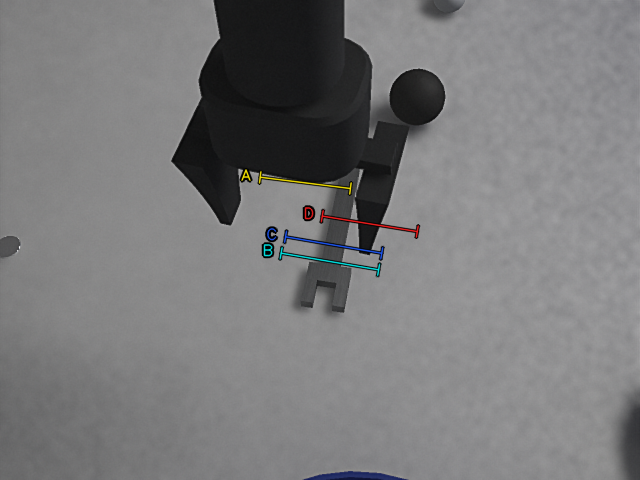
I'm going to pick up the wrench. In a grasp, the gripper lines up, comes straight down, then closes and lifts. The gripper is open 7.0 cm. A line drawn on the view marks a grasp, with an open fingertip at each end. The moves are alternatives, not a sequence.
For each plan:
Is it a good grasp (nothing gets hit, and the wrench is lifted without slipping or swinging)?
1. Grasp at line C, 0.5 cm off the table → Yes
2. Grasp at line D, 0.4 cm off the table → Yes
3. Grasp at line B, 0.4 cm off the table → Yes
